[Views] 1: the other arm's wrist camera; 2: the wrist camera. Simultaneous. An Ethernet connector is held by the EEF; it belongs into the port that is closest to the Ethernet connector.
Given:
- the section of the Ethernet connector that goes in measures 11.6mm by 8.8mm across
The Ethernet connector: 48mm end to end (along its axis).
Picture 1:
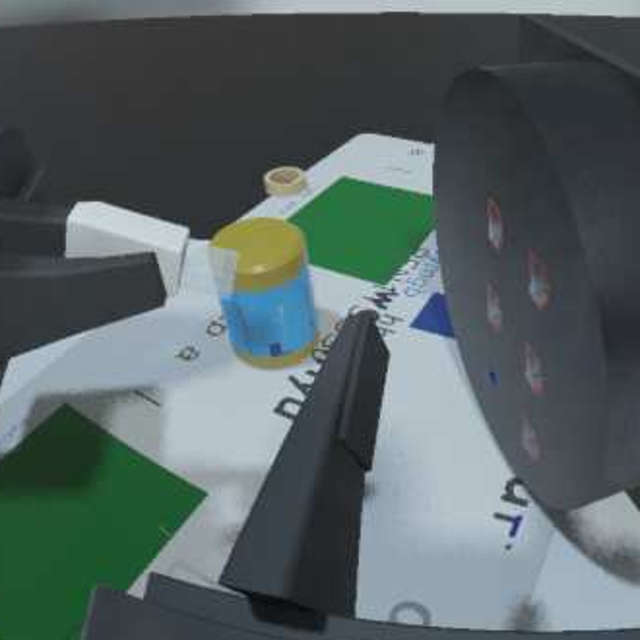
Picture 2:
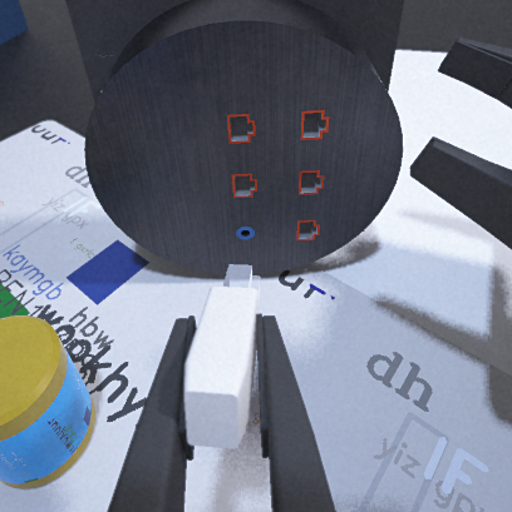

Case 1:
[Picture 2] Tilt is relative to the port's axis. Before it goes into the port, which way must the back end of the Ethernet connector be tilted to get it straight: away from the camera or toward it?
The back end must be tilted 20.8° away from the camera.
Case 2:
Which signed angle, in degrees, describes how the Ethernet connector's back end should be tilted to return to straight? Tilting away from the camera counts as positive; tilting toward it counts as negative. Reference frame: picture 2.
+20.8°
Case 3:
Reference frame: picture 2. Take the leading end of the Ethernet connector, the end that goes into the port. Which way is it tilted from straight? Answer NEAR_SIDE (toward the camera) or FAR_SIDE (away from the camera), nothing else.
FAR_SIDE
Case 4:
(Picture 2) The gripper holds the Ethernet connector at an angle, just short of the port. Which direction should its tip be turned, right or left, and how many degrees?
Left, 7.0 degrees
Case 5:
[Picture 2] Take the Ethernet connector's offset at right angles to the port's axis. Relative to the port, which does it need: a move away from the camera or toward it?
toward
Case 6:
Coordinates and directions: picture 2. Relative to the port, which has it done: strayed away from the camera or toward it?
away
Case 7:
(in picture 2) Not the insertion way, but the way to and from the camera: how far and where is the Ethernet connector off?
3.7 mm too far from the camera
